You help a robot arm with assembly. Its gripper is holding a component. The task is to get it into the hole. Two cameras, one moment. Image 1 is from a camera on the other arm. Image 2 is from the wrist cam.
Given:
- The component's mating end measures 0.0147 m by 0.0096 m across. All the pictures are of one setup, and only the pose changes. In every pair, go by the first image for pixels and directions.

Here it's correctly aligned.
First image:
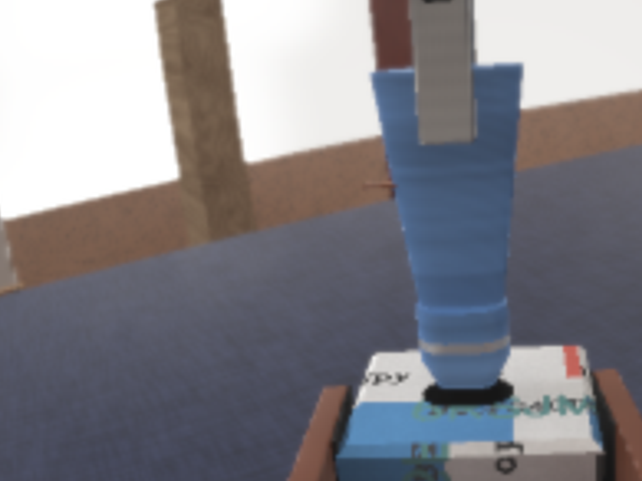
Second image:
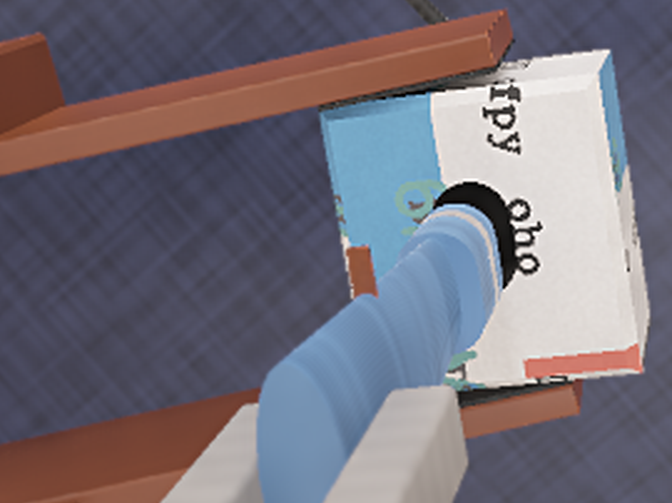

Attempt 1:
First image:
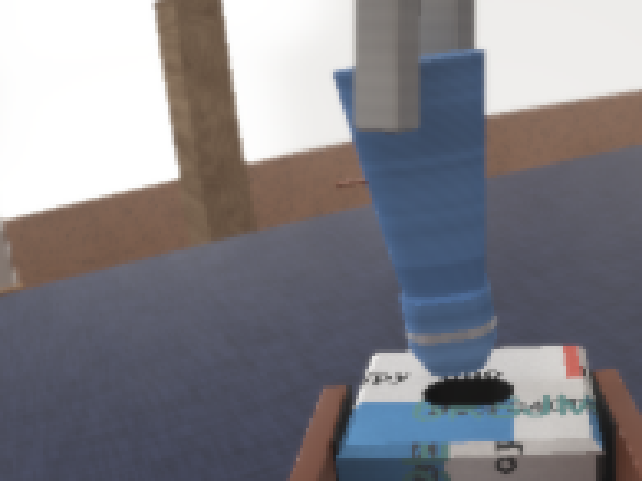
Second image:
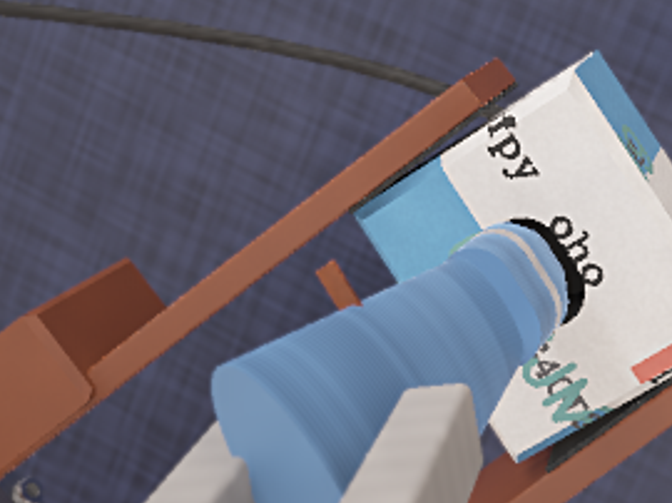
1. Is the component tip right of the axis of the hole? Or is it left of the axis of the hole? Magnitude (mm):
left, 1.5 mm
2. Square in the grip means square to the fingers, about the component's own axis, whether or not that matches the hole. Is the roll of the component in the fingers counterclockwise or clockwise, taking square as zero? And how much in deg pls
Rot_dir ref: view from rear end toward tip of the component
counterclockwise, 27 degrees
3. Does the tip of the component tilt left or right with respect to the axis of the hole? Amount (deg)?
right, 5 degrees
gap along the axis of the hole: 4.0 mm

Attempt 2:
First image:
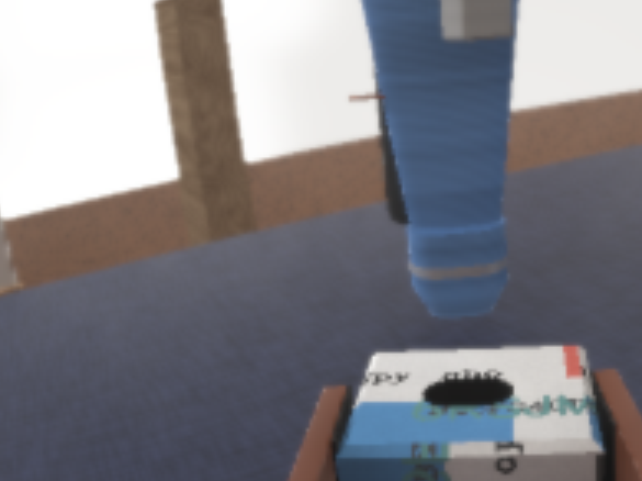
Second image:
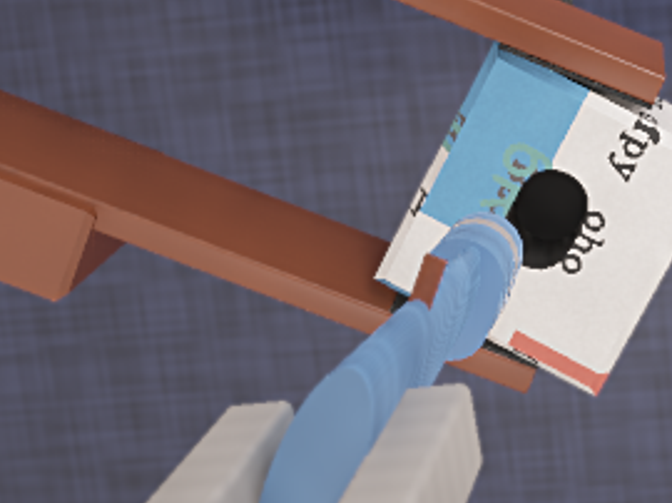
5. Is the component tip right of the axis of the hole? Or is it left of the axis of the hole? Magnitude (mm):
0.0 mm
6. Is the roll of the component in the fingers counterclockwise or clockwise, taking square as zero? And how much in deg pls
clockwise, 28 degrees
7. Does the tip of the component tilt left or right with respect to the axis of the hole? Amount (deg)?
0 degrees
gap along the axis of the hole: 16.9 mm
